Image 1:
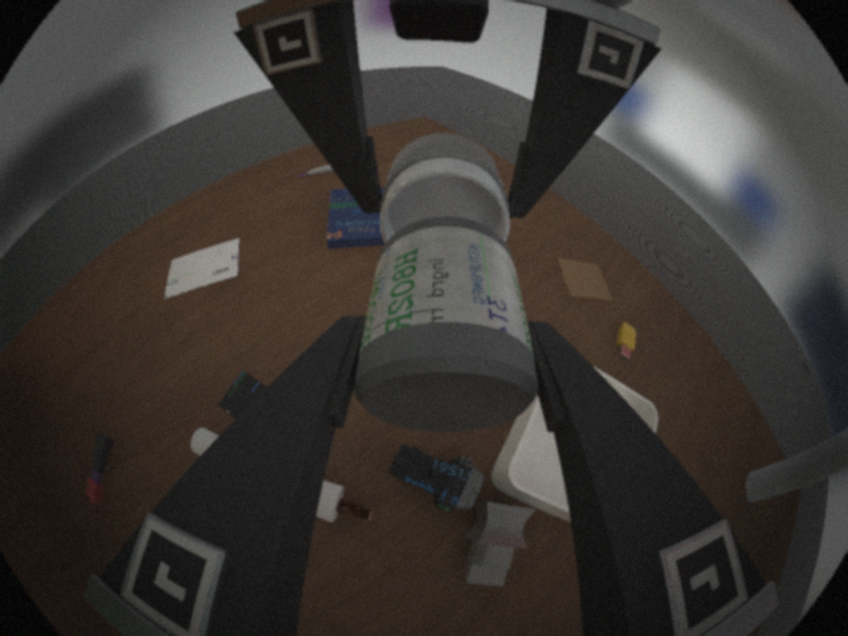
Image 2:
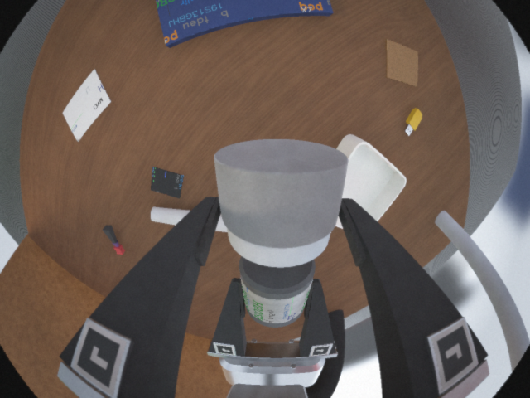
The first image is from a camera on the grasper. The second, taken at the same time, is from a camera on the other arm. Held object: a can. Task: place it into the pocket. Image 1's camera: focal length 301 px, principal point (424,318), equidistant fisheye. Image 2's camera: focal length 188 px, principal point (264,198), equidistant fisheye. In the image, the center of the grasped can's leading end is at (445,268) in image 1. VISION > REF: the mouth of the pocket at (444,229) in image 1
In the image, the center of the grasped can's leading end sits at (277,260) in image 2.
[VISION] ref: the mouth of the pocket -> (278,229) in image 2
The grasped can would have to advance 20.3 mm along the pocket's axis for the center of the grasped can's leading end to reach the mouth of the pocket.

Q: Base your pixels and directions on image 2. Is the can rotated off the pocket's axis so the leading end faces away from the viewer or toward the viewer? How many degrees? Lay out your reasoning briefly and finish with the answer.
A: Leading end at (277,260)
30 mm back along its center line: (275,291)
If it were straight, that would be at (275,291)
The difference has a component of 0.0 px toward the viewer
At about 1.27 px/mm, that's 0.0 / 1.27 = 0.0 mm
Its tail end leans asin(0.0 / 30) = 0° that way
Answer: 0°
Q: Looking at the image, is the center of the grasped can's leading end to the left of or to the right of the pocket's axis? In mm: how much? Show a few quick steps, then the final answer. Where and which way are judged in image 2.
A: Leading end at (277,260), pocket at (278,229)
Gap along the axis ≈ 20.3 mm
Pushed straight in, it lands at (278,229)
Its miss has a component of 0.0 px to the right
Scale that way ≈ 2.19 px/mm
Offset = 0.0 / 2.19 = 0.0 mm
Answer: 0.0 mm
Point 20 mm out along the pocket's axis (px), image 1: (445,267)
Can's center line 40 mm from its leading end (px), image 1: (446,392)
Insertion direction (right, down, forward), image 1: [0.04, -0.79, 0.61]
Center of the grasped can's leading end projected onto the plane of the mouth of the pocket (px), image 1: (444,229)
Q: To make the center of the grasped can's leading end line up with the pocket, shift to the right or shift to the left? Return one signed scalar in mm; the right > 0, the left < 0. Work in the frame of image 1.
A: 0.0
